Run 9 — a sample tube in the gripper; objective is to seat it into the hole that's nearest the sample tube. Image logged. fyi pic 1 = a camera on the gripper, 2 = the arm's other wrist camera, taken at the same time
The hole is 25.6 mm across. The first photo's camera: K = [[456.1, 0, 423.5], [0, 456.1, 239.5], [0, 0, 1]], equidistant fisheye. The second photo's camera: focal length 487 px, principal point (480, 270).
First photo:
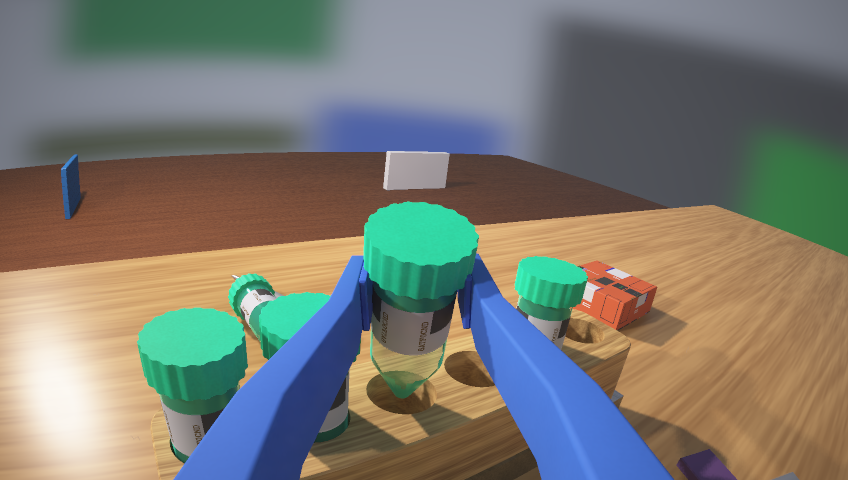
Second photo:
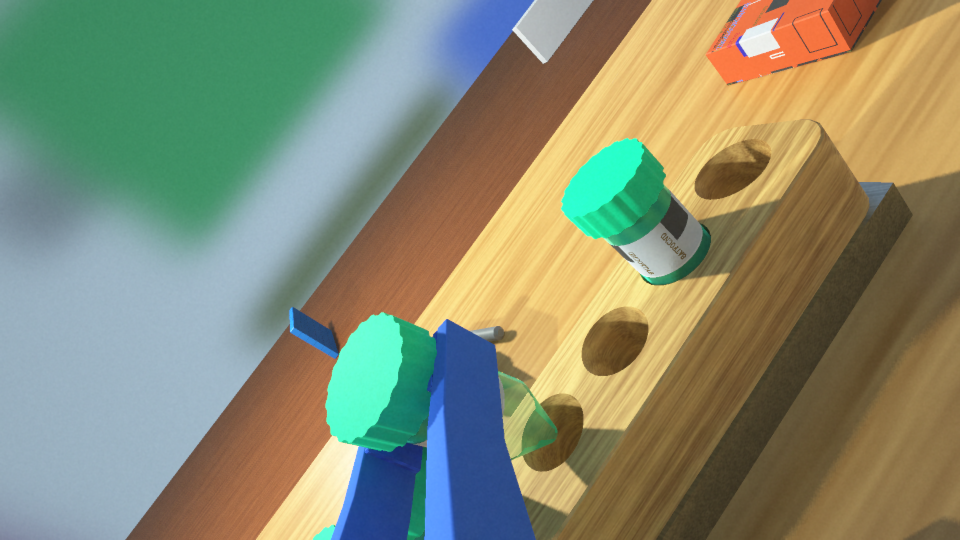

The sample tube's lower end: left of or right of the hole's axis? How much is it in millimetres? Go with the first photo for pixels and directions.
0.1 mm right
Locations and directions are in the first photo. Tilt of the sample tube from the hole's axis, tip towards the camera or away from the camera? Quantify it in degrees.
15° away
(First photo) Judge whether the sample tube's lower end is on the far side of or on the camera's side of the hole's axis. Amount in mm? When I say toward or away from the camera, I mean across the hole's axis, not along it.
1.5 mm to the camera's side
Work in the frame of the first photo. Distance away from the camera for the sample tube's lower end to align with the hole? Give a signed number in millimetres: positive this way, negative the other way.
1.5
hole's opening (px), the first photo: (401, 391)
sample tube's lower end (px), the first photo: (401, 391)
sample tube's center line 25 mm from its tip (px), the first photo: (407, 345)
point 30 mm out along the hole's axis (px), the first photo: (410, 319)
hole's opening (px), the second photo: (551, 430)
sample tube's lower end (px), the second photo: (549, 433)
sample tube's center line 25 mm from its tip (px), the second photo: (494, 416)
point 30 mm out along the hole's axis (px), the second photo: (482, 385)
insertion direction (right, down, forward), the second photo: [0.72, 0.57, 0.40]
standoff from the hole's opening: 0.9 mm
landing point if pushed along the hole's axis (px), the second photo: (551, 434)
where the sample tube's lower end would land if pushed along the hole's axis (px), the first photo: (401, 393)
